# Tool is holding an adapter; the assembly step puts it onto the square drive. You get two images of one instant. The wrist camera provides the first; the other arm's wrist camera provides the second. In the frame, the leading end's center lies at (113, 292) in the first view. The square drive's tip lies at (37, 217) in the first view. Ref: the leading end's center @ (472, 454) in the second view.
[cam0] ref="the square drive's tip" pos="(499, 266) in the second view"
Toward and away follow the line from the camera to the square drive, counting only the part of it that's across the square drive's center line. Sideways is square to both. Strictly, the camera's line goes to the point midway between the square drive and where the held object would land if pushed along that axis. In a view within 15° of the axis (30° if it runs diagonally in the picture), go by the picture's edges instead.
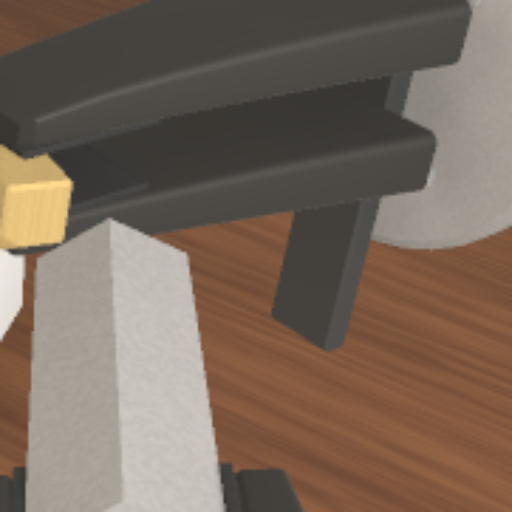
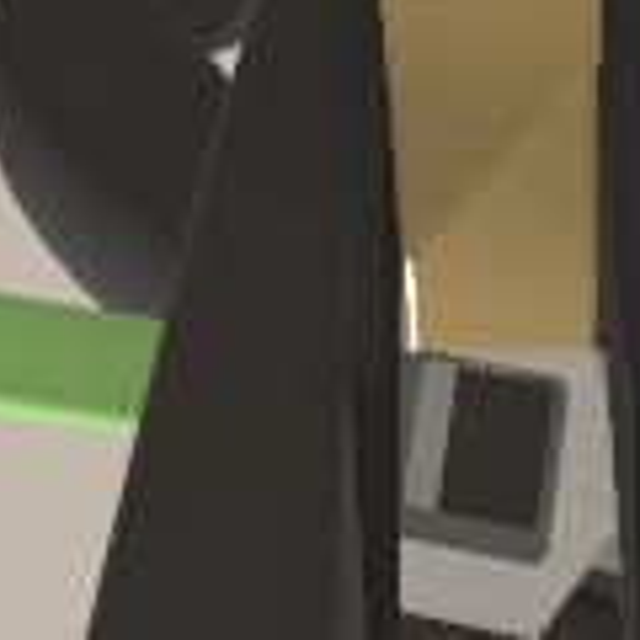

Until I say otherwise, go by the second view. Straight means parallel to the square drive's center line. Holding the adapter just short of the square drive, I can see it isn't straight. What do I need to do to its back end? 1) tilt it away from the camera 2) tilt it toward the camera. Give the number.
2

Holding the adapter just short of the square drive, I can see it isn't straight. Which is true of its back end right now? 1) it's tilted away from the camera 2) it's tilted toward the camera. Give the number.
1

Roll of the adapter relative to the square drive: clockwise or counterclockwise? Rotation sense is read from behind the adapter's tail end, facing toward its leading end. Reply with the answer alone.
counterclockwise

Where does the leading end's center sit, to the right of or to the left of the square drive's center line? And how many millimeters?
left, 1.9 mm
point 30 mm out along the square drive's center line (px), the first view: (148, 350)
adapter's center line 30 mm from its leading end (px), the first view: (121, 459)
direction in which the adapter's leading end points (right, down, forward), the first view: [0.07, -0.39, 0.92]
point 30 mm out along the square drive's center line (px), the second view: (508, 527)
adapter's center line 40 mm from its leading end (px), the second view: (478, 445)
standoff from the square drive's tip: 20.9 mm
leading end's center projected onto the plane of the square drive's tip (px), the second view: (463, 265)
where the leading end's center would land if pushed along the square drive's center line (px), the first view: (38, 204)

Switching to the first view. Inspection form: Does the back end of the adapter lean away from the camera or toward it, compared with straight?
The back end leans 18° toward the camera.

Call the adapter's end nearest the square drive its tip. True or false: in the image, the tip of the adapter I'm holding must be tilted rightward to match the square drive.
False
